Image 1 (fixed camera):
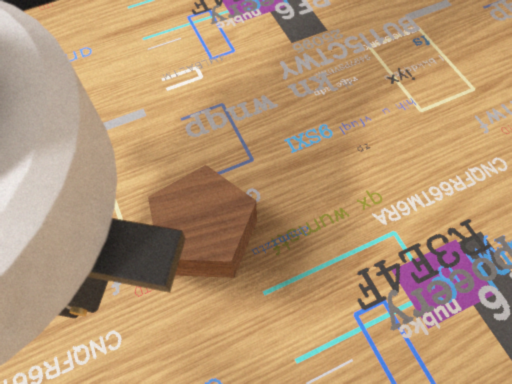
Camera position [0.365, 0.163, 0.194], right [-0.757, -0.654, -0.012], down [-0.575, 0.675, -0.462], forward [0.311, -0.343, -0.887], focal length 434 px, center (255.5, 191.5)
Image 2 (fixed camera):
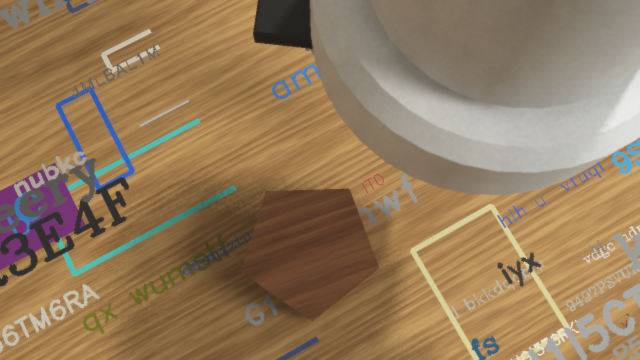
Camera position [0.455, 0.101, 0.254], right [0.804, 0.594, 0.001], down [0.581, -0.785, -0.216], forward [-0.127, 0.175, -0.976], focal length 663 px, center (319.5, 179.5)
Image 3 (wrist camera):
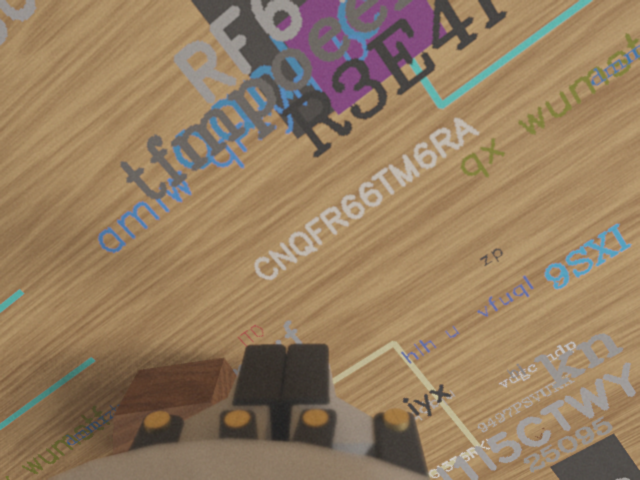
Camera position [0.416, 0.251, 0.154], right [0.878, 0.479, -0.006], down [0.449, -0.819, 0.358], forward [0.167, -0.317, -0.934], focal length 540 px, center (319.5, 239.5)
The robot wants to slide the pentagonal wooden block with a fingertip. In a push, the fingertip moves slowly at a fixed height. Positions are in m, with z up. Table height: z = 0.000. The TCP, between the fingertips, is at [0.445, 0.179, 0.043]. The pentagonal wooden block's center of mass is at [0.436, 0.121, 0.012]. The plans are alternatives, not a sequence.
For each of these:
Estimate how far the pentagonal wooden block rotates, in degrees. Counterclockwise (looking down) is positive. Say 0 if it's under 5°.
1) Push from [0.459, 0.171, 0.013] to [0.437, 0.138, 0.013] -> 20
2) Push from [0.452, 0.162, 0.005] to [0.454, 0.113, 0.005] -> -32
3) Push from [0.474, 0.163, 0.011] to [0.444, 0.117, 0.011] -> -33
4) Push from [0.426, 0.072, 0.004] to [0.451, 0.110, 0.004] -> 30
